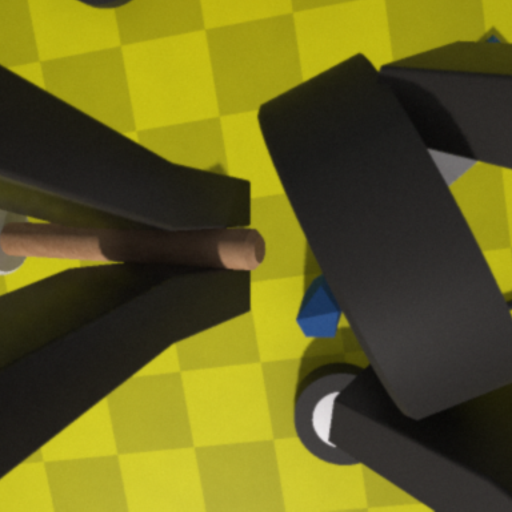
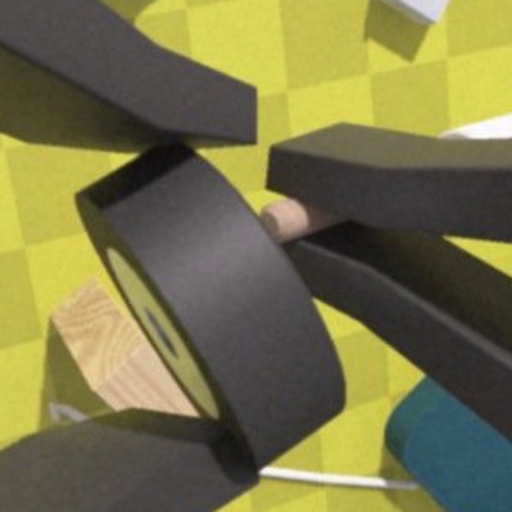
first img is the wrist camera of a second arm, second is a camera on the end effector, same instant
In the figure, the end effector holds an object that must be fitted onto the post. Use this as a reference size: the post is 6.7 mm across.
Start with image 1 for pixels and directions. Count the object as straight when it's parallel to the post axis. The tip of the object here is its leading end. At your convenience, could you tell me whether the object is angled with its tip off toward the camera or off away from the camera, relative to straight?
Toward

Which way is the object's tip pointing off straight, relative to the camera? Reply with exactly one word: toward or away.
toward

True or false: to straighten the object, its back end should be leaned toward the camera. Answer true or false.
true

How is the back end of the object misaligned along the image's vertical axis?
Tilted up

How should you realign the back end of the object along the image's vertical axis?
Tilt it down

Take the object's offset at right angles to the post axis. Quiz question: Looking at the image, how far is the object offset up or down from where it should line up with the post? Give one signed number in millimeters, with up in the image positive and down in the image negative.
-1 mm

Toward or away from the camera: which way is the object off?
Toward the camera

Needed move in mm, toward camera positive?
-11 mm
